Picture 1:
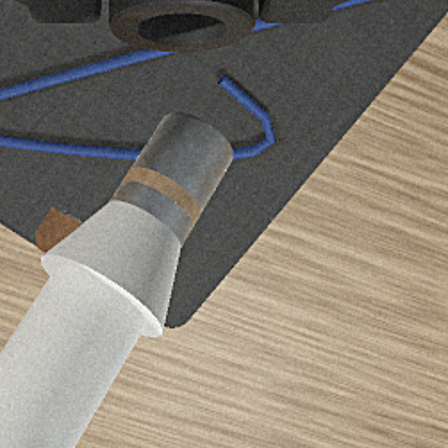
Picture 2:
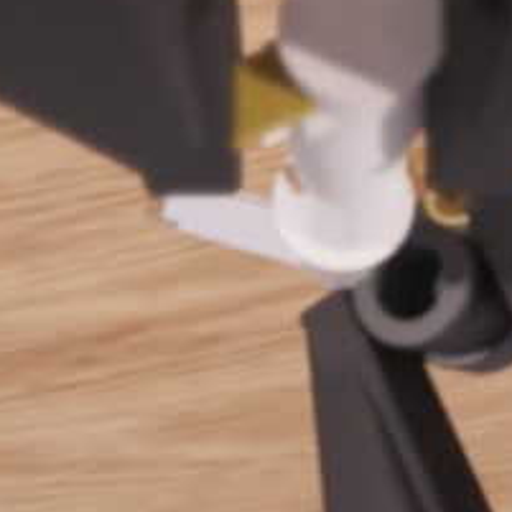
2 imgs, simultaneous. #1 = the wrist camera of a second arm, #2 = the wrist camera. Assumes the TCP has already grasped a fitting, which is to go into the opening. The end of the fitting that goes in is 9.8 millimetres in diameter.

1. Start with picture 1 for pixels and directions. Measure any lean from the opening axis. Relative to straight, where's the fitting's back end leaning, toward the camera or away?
It's leaning toward the camera.
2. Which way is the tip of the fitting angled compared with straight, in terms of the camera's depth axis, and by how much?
Away from the camera, 14.2°
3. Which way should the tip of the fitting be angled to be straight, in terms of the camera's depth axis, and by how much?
Toward the camera, 14.2°
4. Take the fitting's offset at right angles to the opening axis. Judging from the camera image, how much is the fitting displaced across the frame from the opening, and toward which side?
1.9 mm toward the right
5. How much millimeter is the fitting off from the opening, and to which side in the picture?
1.9 mm to the right
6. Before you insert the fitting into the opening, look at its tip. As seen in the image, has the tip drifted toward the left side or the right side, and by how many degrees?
The right side, 29.4 degrees
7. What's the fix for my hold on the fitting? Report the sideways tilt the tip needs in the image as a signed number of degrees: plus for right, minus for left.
-29.4°
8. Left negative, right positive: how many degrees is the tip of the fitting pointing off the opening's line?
29.4°
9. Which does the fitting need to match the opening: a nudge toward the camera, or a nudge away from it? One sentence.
It needs a nudge toward the camera.
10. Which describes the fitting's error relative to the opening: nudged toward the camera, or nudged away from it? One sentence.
It's nudged away from the camera.
